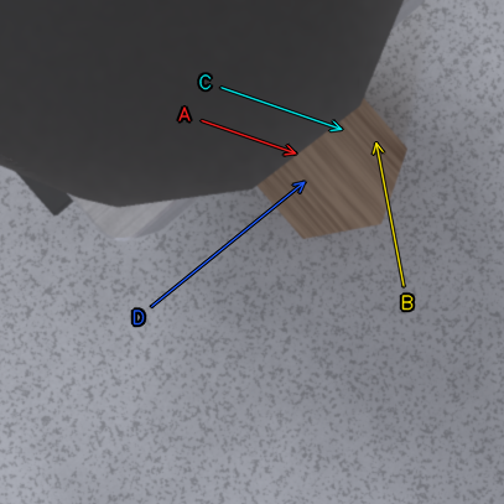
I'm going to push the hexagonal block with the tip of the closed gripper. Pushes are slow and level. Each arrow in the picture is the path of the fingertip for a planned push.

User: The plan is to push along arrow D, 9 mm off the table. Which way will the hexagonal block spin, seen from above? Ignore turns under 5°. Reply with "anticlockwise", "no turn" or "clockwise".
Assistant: no turn
